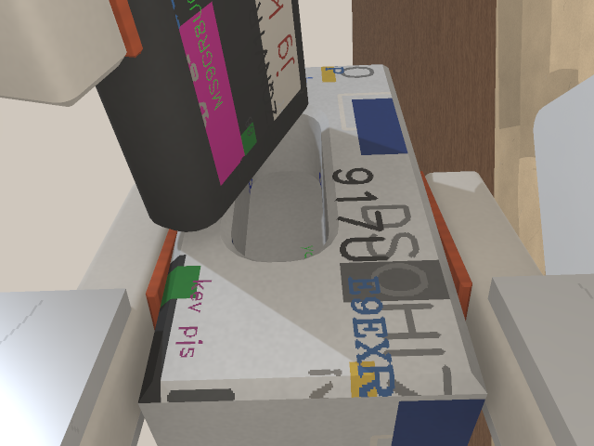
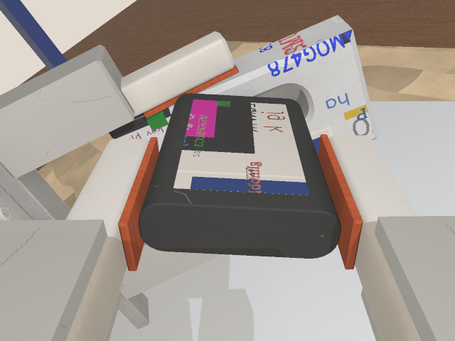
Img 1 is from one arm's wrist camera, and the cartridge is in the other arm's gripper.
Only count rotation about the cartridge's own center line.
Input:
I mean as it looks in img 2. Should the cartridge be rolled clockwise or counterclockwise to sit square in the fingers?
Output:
Counterclockwise

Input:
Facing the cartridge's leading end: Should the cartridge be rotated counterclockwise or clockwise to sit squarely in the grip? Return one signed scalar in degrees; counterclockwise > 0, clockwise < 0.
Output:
-5

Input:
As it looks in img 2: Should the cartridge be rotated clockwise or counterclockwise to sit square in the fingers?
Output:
Counterclockwise

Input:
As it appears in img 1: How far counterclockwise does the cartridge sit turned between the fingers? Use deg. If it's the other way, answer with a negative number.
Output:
-5
